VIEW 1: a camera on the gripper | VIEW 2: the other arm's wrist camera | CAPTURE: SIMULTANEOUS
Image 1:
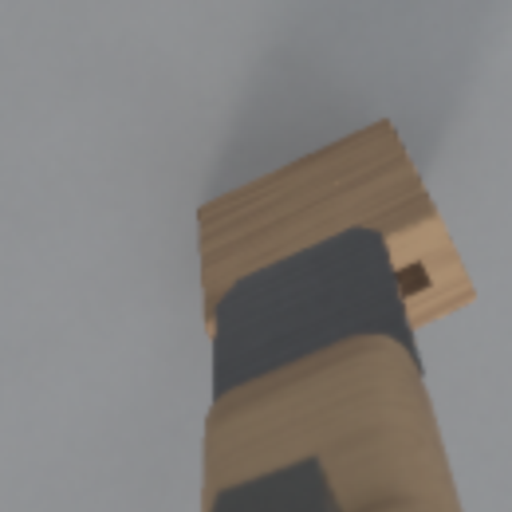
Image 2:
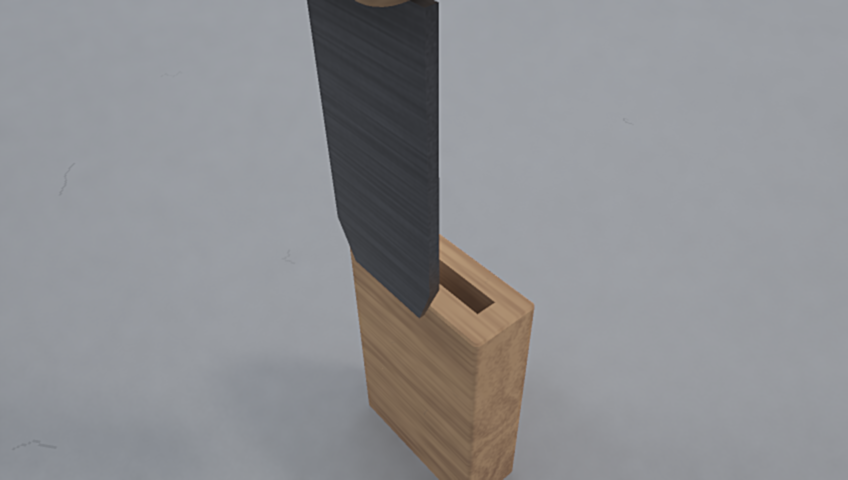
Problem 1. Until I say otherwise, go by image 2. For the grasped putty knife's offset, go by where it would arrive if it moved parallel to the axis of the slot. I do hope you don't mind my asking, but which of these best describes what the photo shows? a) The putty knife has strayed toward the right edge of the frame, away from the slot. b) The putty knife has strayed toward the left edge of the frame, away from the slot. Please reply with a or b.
b
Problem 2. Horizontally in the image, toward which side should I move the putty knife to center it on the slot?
The right.
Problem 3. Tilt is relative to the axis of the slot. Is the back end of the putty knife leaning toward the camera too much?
Yes
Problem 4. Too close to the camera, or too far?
Too close.
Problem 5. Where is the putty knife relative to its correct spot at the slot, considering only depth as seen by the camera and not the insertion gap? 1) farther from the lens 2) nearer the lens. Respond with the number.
2
